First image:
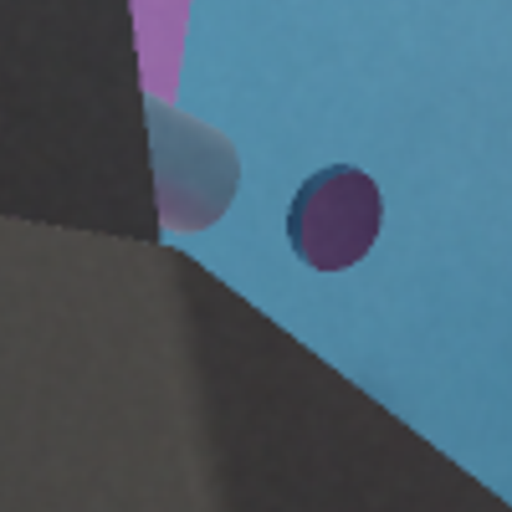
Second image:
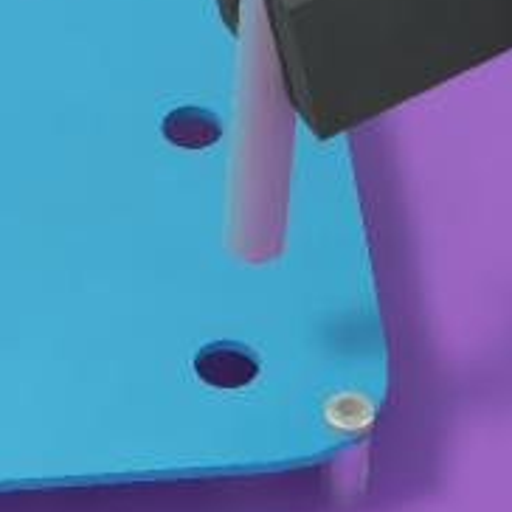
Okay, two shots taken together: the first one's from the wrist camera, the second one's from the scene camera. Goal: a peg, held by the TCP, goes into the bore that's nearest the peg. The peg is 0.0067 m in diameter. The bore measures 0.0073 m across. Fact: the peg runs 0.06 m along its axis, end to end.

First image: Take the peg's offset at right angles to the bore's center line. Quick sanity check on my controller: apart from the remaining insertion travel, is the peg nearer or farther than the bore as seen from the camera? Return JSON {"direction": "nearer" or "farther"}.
{"direction": "nearer"}

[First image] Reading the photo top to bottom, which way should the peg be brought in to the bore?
Toward the top
